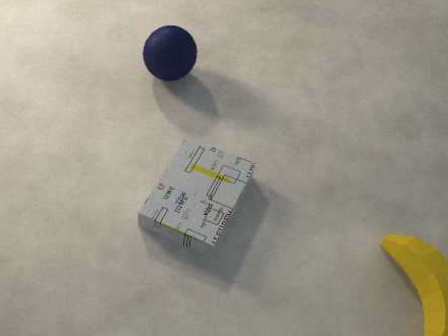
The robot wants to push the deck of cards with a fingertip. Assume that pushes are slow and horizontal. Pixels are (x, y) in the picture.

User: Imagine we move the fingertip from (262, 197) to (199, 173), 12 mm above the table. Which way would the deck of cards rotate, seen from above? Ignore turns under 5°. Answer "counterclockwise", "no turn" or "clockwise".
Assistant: counterclockwise
